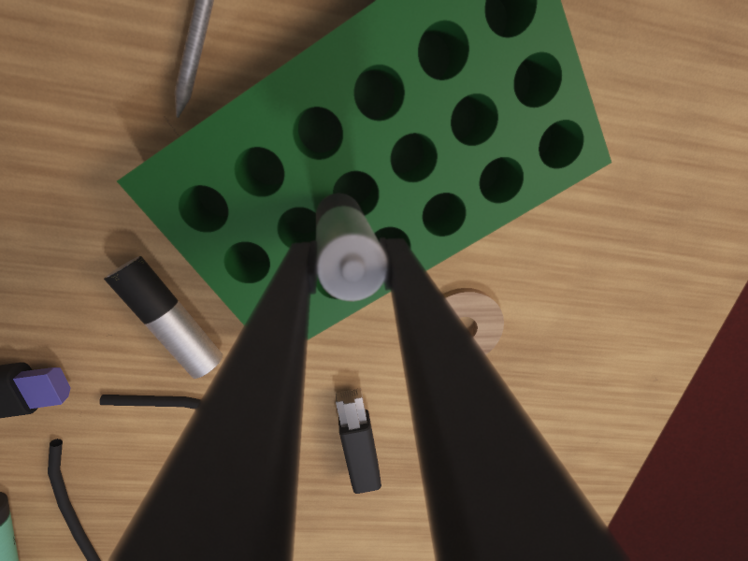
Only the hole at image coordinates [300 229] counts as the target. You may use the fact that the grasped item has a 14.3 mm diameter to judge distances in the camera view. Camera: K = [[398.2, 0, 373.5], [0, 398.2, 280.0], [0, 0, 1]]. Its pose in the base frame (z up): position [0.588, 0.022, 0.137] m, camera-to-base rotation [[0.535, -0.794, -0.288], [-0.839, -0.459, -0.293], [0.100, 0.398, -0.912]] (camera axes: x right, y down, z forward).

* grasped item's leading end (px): (338,215)
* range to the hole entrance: 13.2 cm
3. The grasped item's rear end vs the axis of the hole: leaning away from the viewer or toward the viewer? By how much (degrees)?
toward, 2°
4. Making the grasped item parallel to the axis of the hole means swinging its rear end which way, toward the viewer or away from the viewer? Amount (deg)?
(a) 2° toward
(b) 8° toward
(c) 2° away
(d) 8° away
c
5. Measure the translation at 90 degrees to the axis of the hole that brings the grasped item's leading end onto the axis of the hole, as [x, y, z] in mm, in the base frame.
[-10.6, 8.0, 0.0]
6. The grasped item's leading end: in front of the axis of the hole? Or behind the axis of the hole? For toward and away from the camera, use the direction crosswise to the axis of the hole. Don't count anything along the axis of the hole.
in front
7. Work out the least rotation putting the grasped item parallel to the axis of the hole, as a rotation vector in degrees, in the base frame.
[-1, -3, 0]
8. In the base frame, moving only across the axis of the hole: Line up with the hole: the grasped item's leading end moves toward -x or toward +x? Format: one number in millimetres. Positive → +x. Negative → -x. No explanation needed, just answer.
-10.6
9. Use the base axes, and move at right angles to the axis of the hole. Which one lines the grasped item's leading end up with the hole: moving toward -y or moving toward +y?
+y
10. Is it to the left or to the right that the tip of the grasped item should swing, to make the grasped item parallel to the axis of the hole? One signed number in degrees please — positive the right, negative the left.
2
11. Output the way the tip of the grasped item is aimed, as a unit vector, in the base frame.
[-0.05, 0.01, -1.00]
